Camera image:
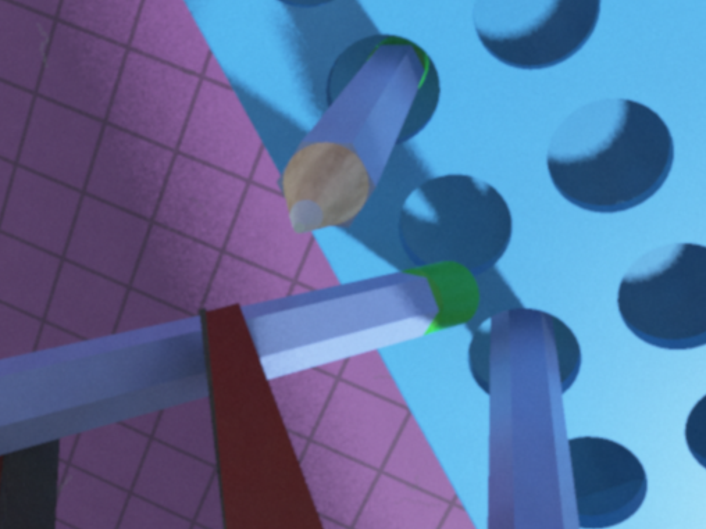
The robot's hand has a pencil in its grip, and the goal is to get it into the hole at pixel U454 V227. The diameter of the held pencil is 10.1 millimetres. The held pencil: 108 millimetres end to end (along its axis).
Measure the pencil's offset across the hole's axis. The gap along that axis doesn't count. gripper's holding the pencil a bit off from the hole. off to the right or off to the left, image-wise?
to the right
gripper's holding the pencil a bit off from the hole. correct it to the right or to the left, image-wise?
to the left
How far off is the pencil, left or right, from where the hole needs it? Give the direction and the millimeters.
1.2 mm right
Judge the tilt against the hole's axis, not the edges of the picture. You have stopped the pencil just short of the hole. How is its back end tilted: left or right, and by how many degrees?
Left, 35°
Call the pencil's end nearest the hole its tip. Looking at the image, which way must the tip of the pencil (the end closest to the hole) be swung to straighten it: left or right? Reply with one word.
left
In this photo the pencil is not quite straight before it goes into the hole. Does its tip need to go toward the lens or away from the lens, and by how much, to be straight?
Toward the lens, 4°
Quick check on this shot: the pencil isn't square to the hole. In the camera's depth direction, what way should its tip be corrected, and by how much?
Toward the camera, 4°
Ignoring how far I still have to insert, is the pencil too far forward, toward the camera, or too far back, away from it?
It's too far back.
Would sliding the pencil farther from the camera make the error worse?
Yes
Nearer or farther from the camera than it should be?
farther
